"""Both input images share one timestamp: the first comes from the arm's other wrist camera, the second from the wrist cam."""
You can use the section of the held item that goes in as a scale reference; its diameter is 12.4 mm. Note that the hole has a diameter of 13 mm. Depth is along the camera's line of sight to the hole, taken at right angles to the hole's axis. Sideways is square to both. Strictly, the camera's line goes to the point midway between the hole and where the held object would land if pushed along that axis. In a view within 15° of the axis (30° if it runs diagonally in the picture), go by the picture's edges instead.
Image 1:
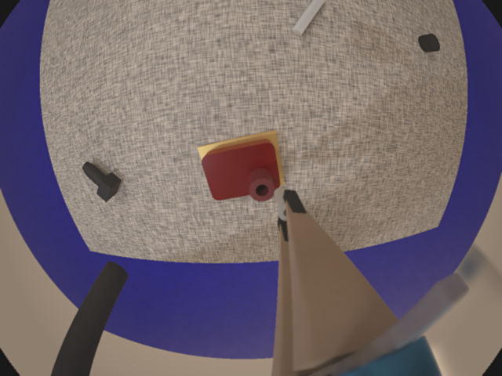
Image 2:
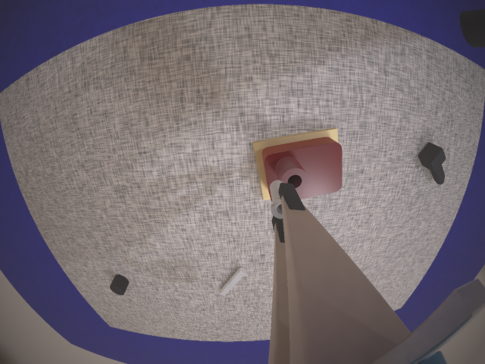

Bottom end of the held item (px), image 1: (280, 193)
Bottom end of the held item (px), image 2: (277, 186)
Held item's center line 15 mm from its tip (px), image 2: (279, 195)
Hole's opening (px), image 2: (294, 181)
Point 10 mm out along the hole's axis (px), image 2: (297, 186)
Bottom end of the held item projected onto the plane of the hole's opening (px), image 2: (275, 182)
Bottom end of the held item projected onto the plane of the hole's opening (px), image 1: (279, 189)
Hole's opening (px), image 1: (262, 190)
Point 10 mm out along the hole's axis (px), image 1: (262, 195)
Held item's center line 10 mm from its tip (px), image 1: (282, 198)
